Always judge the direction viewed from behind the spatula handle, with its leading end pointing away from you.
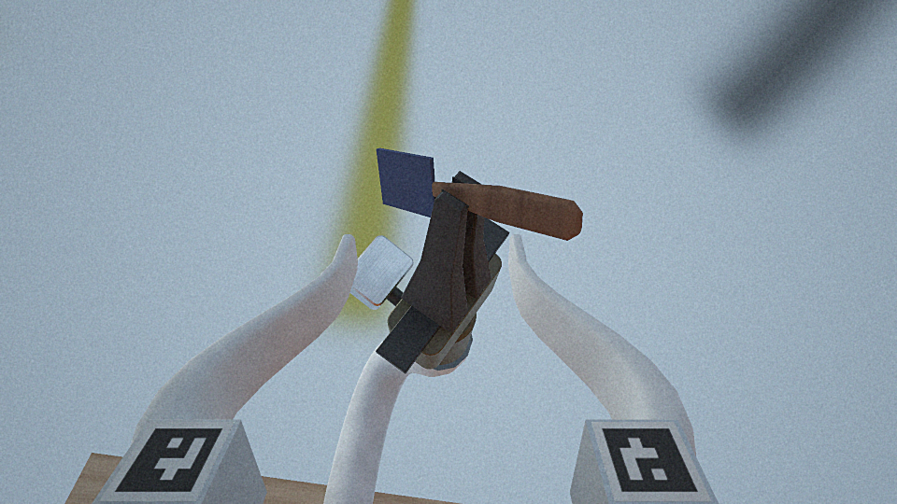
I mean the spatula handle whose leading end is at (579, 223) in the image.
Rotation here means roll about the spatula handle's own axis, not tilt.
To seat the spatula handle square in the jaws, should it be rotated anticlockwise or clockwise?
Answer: Clockwise
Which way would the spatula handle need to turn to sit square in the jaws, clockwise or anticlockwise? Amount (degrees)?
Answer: Clockwise, 27.1°
